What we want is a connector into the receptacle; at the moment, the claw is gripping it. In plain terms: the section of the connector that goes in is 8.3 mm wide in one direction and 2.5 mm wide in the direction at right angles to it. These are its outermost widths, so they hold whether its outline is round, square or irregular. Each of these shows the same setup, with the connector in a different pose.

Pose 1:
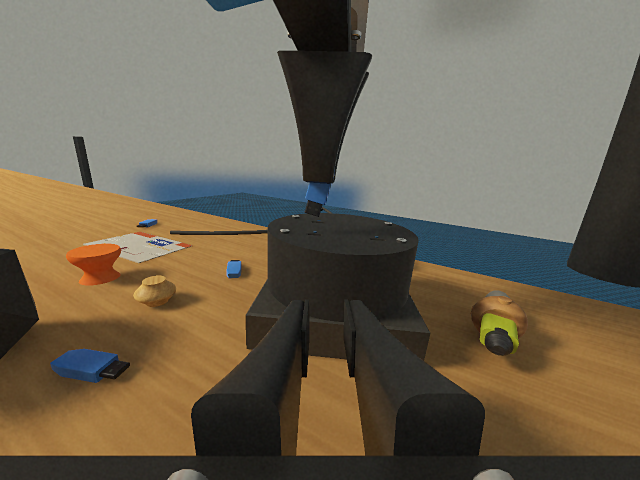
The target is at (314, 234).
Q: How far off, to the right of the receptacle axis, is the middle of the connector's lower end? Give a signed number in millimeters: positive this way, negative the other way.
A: -2.1
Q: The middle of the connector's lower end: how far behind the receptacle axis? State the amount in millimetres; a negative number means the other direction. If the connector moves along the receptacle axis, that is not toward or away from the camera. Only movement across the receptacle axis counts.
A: 4.1
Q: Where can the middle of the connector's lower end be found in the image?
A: (311, 214)
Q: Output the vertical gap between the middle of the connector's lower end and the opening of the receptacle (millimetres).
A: 9.7 mm

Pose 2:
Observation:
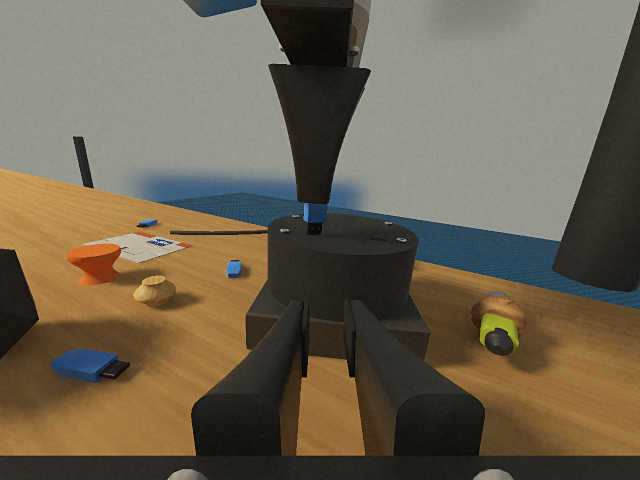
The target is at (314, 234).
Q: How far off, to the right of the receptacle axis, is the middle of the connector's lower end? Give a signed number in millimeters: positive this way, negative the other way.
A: 0.0
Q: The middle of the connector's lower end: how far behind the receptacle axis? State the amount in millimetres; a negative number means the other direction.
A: -1.4
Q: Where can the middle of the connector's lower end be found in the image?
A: (314, 234)
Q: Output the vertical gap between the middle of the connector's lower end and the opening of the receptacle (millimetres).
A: 0.6 mm

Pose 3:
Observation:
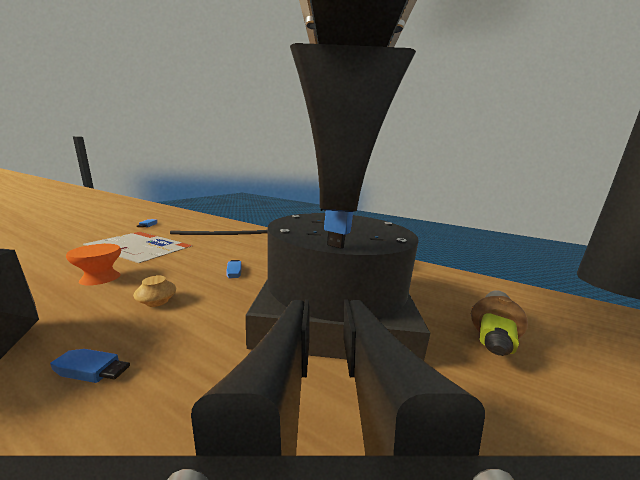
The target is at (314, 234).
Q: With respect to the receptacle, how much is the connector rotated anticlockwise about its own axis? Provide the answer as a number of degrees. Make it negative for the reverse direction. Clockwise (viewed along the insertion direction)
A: -25
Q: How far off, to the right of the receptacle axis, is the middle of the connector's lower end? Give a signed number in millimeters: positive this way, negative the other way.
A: 10.6
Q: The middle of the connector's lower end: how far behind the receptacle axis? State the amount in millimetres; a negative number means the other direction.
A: -20.5
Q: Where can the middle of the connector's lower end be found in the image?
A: (335, 246)
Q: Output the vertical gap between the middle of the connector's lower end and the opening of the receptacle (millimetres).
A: 1.1 mm

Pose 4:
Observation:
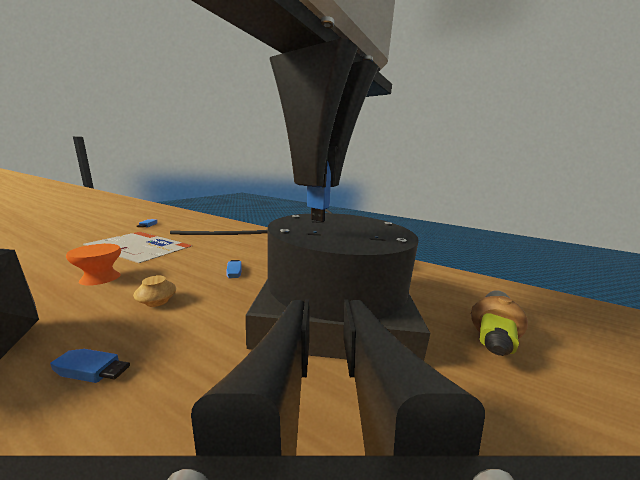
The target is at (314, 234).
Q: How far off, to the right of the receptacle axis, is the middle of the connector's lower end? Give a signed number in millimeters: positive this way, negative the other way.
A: 1.3
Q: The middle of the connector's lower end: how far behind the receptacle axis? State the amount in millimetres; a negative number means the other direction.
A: 0.1
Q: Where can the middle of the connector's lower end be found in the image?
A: (317, 220)
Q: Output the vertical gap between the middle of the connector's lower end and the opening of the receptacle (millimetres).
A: 7.8 mm

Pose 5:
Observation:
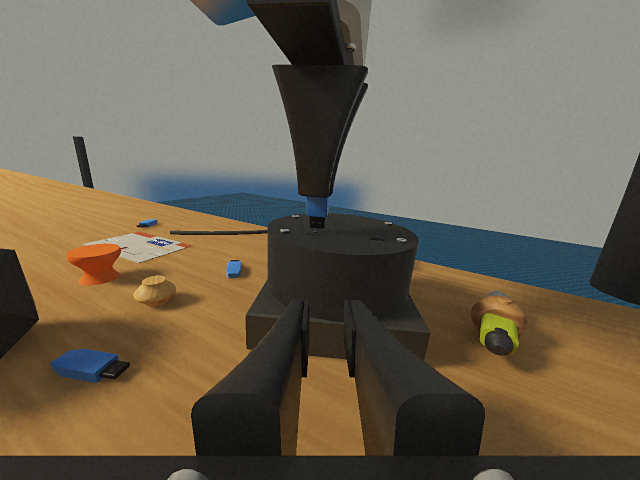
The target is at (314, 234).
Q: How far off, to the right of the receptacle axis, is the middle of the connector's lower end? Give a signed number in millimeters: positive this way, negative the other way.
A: 1.1
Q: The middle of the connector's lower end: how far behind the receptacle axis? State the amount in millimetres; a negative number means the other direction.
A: 4.3
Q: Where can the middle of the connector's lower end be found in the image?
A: (316, 227)
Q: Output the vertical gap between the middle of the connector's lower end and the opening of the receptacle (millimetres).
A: 2.7 mm

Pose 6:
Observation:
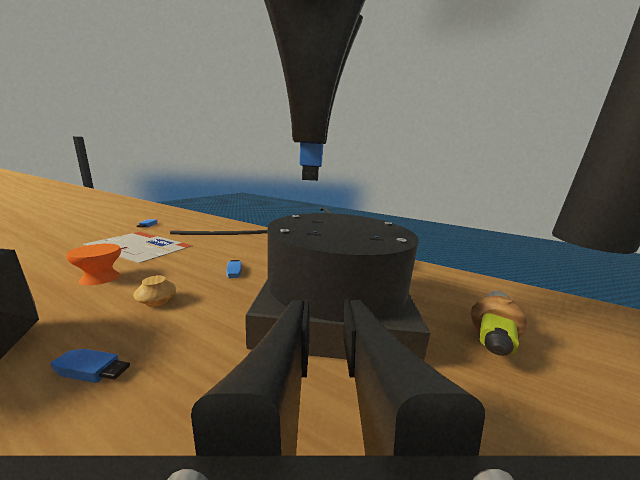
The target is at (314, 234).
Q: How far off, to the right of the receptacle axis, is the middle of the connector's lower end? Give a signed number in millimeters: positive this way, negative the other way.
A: -3.9
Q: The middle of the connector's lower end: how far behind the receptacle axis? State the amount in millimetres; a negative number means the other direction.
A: 2.0
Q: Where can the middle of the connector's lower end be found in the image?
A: (309, 180)
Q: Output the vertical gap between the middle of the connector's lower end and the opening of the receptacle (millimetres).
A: 27.9 mm

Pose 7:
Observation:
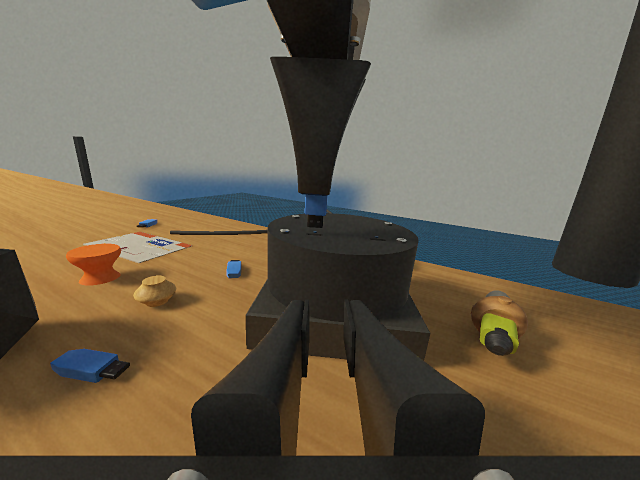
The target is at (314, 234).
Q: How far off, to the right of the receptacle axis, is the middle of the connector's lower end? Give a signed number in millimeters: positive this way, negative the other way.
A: 0.0
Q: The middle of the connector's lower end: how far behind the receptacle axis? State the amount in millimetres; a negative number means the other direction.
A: 0.0
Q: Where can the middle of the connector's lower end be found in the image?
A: (314, 227)
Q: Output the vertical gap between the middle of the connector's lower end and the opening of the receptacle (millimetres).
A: 4.0 mm

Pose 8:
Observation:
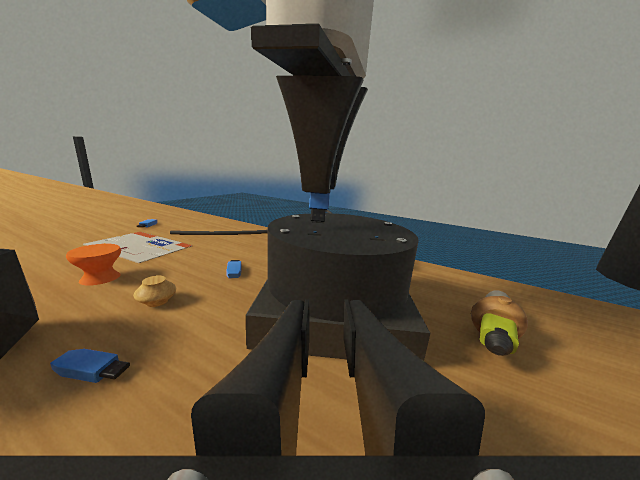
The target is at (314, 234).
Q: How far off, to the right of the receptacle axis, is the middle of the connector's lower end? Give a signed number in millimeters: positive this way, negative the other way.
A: 1.3
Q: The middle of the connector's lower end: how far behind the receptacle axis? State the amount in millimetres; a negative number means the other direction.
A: 11.8
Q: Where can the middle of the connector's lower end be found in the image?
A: (317, 221)
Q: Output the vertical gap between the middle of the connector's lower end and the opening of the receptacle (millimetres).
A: 4.5 mm
